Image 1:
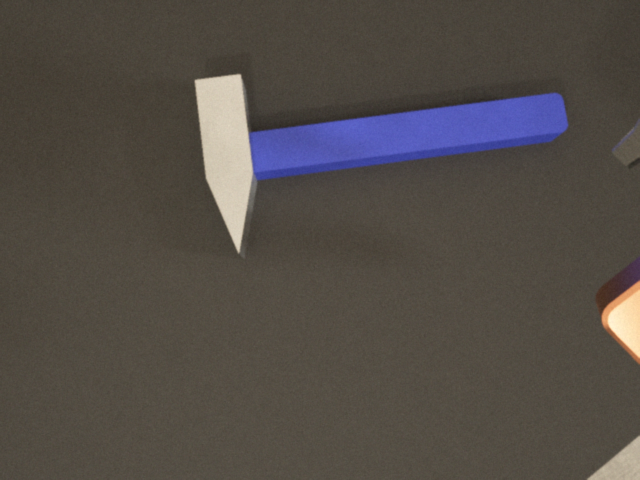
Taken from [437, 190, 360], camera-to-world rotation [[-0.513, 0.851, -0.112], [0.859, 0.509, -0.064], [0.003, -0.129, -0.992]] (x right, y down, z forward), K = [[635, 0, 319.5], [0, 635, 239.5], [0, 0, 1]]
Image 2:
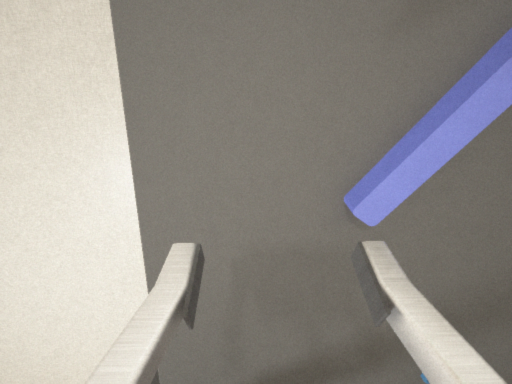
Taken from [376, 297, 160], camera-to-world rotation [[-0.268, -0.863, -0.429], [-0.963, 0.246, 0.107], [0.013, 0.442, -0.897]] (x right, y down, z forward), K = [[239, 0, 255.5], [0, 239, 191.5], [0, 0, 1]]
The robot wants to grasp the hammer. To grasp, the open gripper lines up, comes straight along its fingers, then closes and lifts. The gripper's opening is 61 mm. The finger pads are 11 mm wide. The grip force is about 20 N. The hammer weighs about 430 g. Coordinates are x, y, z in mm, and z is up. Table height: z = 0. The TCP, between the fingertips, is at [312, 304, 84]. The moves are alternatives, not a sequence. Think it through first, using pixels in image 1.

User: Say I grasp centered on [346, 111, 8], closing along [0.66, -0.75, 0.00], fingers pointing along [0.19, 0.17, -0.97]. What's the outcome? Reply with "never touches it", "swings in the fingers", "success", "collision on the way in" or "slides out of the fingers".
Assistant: Open fingertips: [229, 124] and [334, 105]
Their height above the table: 8 mm
Way in: a finger hits the hammer at [216, 97].
Answer: collision on the way in

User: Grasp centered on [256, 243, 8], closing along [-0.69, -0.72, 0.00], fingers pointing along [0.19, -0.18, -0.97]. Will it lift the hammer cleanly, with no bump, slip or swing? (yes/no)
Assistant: Open fingertips: [542, 49] and [575, 148]
Their height above the table: 8 mm
Way in: clear.
The fingers overlap it by 9 mm from their tips.
They meet a corner or a slope.
That's too steep for friction to hold.
Answer: no
